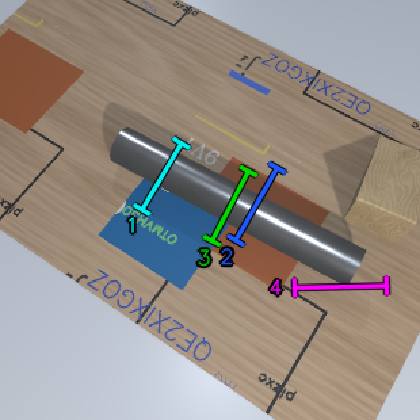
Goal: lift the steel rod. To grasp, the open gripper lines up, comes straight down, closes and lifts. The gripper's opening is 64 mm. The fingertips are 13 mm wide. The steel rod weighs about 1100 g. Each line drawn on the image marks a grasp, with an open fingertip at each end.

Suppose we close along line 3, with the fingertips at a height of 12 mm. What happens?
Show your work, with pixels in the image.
Open fingertips: [212, 240] and [248, 171]
Way in: clear.
The fingers overlap it by 18 mm from their tips.
Width at the pads: 30 mm
Once gripped, the pads press on it about 5° from head-on.
Weight: about 1100 g
Center of mass: [232, 203], 1 mm horizontally from the middle of where it's gripped
The pads can hold that.
Answer: It's held firmly, and lifts cleanly.
